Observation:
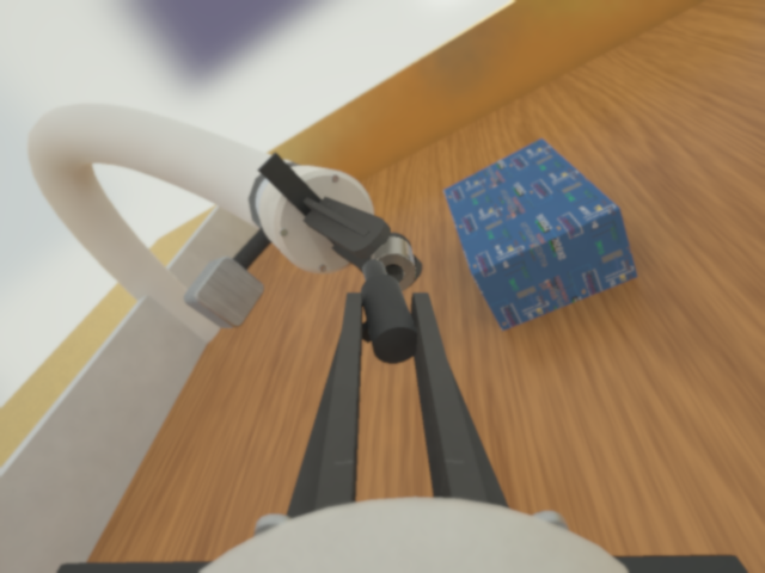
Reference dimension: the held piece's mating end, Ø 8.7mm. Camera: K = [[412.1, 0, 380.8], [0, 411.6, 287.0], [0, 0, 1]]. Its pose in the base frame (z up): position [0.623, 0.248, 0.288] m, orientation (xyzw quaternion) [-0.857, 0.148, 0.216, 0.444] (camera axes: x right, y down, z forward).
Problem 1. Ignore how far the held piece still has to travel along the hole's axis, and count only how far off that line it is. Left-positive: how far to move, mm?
-8 mm

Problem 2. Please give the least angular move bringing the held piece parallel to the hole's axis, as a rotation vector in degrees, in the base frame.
[-9, -1, -6]

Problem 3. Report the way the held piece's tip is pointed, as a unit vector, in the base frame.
[-0.10, 0.99, 0.04]

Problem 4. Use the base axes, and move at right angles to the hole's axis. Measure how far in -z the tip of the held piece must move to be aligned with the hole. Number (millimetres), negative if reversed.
7

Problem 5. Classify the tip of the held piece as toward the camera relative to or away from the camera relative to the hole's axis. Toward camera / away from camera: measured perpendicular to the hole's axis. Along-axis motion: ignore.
Toward

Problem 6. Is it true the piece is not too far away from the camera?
Yes

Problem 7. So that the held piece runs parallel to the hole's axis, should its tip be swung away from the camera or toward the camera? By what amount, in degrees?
5.3° away

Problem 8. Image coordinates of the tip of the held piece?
(373,268)

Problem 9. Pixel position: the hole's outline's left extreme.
(381,274)

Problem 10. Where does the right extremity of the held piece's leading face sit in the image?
(383,267)

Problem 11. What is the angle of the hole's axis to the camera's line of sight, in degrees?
26.2

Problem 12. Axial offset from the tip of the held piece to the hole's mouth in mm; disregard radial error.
2 mm

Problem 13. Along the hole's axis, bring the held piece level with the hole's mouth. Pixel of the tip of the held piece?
(373,266)

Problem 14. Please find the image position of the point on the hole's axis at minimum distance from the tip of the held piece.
(393,275)

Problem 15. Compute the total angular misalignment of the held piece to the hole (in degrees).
11.0
